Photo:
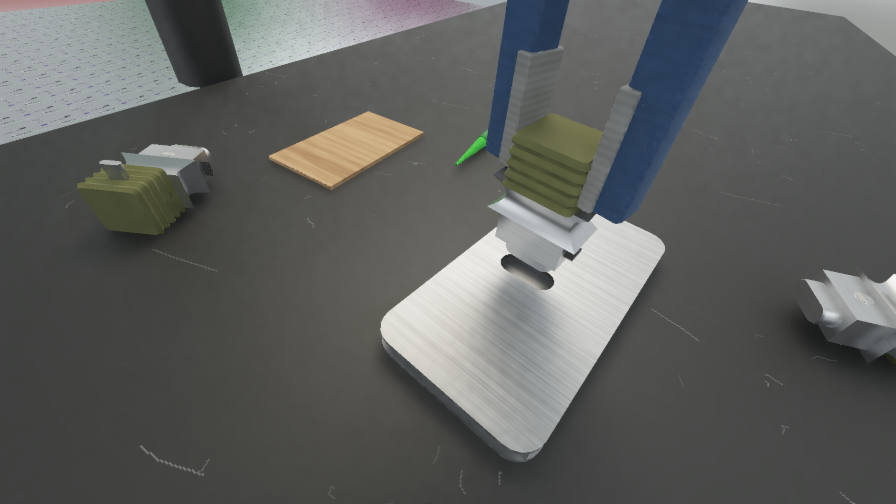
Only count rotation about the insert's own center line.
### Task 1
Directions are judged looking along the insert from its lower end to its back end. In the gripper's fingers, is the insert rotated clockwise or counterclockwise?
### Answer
clockwise

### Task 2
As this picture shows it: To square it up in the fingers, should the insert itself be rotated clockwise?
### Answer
yes

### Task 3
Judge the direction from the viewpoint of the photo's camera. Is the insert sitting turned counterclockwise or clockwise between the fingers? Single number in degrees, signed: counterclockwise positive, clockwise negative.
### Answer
7

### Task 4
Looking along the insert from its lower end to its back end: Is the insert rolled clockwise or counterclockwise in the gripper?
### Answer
clockwise
